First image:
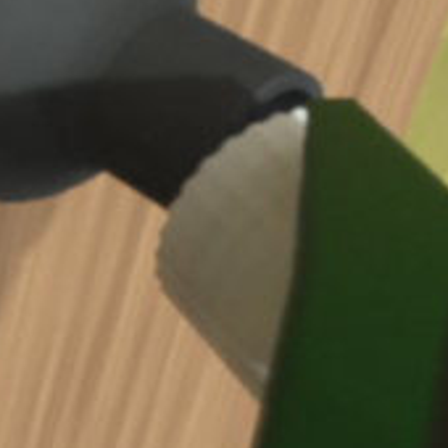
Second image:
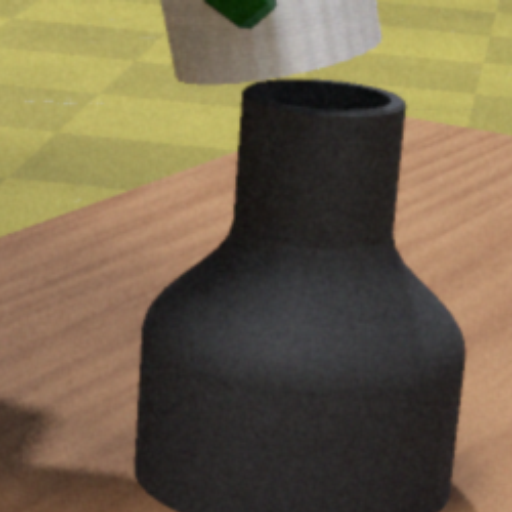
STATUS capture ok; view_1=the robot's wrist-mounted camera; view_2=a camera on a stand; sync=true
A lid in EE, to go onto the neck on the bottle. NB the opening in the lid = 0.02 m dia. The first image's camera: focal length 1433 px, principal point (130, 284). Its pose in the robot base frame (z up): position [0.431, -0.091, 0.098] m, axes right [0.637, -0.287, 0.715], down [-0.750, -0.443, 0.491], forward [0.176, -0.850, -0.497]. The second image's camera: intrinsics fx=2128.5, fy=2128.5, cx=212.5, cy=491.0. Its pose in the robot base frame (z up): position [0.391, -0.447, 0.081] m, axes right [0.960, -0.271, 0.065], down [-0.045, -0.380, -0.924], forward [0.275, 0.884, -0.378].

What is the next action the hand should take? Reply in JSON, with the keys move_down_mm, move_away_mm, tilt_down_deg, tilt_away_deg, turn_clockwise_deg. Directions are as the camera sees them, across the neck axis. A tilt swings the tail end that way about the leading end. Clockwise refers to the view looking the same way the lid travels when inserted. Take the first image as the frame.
{"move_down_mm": -4.9, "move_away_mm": 3.1, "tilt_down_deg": -11, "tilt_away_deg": 9, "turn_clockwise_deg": 0}

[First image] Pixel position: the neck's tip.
(266, 161)

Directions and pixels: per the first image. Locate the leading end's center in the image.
(260, 214)

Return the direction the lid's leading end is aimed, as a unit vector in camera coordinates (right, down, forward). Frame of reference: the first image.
[-0.52, -0.62, 0.59]

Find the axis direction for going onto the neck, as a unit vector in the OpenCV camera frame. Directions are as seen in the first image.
[-0.72, -0.49, 0.50]

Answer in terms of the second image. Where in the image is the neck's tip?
(324, 95)

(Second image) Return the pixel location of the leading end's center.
(278, 57)

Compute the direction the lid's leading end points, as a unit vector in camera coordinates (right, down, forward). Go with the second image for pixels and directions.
[0.19, 0.91, 0.36]

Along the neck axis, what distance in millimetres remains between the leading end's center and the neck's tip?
4 mm

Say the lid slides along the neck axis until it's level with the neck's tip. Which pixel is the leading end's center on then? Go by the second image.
(275, 92)

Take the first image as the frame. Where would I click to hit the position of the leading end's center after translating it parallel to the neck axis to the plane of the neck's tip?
(229, 195)
